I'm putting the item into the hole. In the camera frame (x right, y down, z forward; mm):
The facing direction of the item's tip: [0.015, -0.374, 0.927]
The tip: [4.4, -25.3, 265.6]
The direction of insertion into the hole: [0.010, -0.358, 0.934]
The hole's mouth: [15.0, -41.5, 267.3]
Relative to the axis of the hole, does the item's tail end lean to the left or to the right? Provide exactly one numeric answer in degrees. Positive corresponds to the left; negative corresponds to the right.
0
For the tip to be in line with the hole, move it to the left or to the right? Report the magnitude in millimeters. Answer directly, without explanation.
right, 11 mm
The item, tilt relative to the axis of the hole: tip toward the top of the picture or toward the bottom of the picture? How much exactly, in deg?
up, 1°
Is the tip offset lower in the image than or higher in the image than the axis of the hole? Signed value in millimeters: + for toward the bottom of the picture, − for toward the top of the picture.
+14
